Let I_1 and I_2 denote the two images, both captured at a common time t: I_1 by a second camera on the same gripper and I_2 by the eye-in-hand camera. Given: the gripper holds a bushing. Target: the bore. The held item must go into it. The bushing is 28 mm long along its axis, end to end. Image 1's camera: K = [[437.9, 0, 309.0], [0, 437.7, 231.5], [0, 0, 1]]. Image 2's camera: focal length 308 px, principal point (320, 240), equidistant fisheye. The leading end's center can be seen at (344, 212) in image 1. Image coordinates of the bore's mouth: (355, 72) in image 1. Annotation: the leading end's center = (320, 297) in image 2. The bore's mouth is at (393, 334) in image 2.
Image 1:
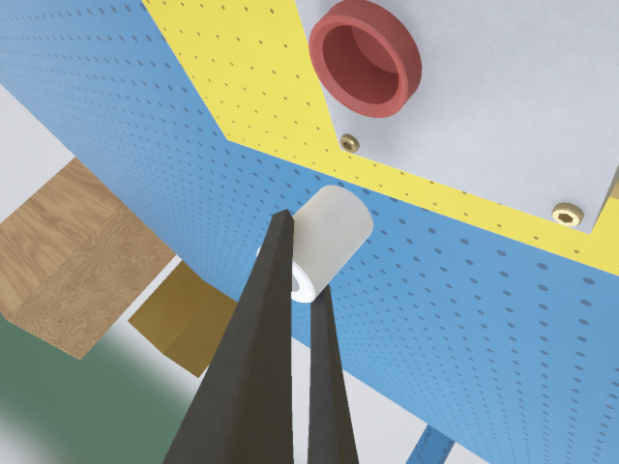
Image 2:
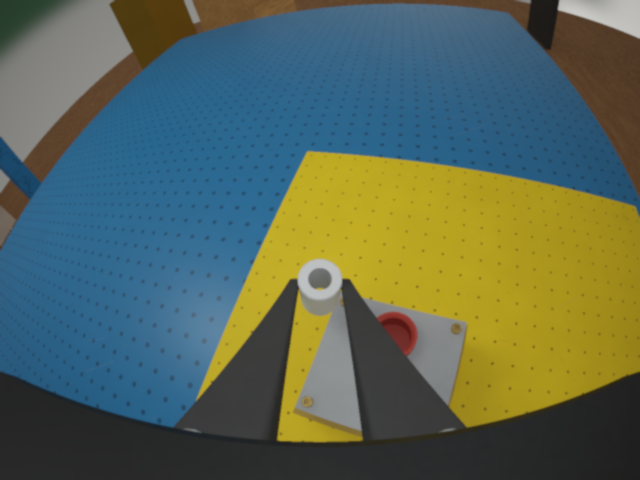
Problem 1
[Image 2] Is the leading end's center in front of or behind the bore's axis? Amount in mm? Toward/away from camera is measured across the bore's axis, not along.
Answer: 25.6 mm behind

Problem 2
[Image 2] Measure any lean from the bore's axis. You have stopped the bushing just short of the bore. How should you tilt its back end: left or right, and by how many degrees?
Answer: Left, 9°

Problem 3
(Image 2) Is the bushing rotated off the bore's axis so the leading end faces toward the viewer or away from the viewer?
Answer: away

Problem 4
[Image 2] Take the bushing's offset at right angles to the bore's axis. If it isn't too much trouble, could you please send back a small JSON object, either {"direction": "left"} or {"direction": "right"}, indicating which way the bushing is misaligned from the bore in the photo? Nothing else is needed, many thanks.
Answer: {"direction": "left"}

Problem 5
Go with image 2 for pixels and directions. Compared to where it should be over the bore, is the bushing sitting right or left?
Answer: left
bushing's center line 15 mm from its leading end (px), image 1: (314, 244)
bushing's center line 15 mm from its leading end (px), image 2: (320, 288)
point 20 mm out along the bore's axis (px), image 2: (394, 323)
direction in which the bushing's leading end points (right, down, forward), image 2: [0.00, 0.47, 0.88]
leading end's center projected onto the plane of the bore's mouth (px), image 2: (323, 305)
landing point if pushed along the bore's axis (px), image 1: (366, 184)
